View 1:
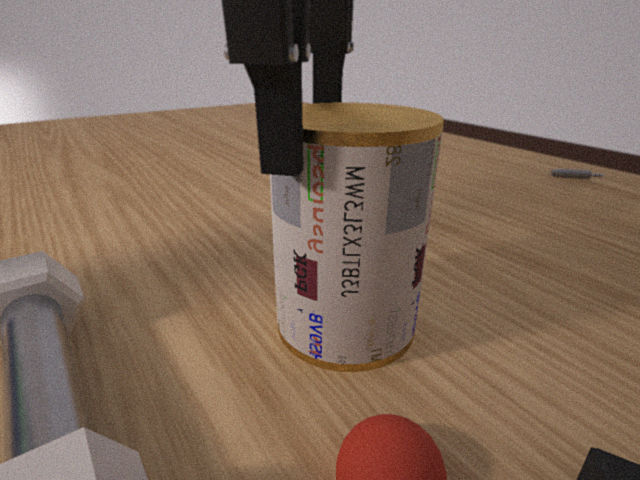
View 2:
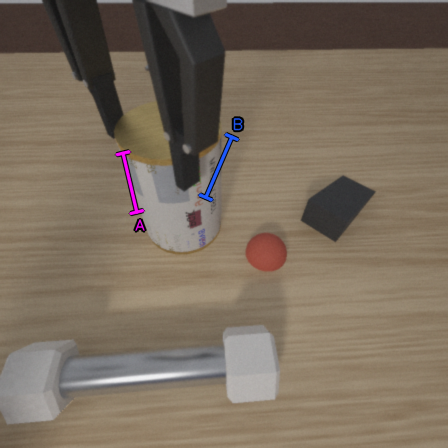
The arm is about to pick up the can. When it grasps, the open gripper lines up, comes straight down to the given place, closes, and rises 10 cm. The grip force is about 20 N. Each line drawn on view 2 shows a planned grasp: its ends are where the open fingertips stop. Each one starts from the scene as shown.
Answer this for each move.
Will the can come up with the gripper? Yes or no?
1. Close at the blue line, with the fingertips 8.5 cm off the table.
No
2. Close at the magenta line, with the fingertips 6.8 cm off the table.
No
